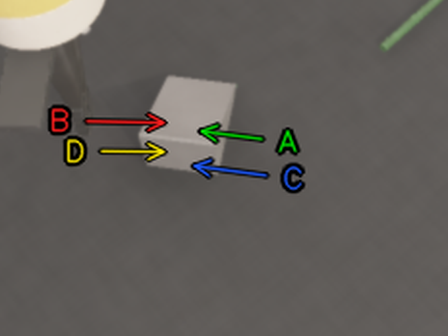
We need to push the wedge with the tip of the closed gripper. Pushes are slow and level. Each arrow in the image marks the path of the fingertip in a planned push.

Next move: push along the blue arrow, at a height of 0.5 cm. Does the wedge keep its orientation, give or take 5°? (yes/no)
no
